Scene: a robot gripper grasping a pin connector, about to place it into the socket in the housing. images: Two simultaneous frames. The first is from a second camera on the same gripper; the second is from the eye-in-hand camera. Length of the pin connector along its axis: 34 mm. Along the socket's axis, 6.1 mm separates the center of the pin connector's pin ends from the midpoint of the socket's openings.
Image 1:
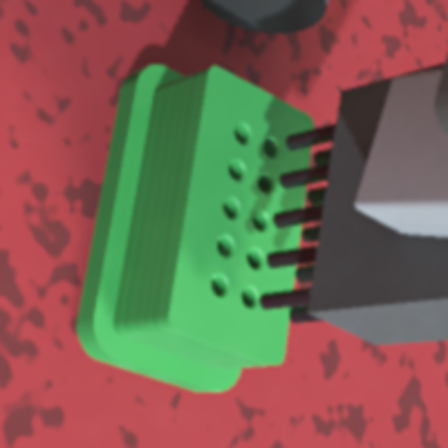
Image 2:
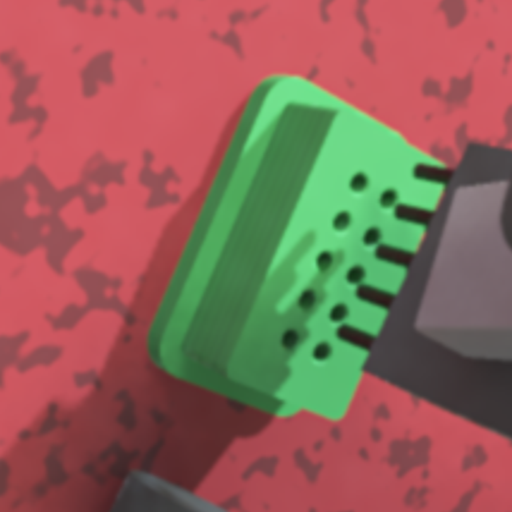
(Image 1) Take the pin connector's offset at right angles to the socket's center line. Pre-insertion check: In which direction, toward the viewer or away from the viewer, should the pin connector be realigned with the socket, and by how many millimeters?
Away from the viewer, 1 mm
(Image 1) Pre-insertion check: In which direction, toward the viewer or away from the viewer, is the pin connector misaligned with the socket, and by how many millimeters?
Toward the viewer, 1 mm
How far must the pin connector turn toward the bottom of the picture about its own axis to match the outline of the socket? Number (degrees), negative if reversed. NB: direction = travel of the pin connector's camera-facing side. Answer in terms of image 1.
2
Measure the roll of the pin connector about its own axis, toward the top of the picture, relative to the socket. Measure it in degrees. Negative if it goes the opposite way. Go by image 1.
2
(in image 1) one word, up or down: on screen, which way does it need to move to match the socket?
up
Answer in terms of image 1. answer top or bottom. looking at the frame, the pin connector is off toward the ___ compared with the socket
bottom
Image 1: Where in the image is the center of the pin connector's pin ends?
[292, 227]
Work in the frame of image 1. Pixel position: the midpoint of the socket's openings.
[246, 214]
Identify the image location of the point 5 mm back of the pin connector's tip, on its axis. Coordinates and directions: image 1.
[339, 219]
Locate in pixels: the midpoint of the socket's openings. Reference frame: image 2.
[340, 269]
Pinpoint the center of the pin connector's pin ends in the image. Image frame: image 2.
[396, 260]
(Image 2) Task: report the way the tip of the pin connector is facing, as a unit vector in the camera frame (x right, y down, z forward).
[-0.45, -0.21, 0.87]
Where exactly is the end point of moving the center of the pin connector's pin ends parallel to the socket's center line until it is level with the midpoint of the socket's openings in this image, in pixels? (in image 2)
[351, 246]
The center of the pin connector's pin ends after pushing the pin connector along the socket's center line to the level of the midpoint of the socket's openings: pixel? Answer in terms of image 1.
[242, 237]
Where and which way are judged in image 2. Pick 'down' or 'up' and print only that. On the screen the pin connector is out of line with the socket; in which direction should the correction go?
down
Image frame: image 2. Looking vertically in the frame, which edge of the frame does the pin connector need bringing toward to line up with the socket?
The bottom edge
